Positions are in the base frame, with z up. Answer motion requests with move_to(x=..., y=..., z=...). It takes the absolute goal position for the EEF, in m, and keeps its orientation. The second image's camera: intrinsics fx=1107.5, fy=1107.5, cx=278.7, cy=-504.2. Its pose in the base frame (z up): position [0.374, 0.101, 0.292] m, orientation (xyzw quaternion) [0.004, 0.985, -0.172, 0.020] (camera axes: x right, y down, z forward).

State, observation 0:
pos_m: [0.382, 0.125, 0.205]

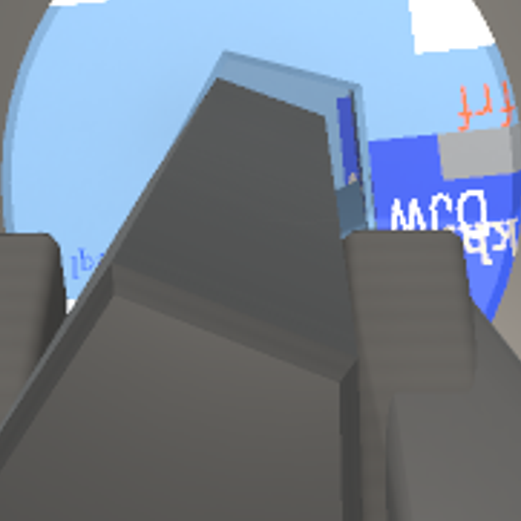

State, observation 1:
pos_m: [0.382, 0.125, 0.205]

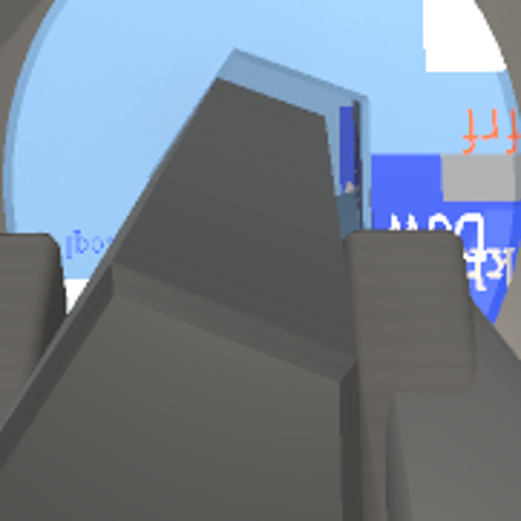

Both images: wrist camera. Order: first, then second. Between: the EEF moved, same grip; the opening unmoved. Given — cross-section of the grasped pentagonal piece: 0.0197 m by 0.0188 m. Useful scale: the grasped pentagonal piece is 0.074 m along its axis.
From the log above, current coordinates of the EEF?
[0.382, 0.125, 0.205]
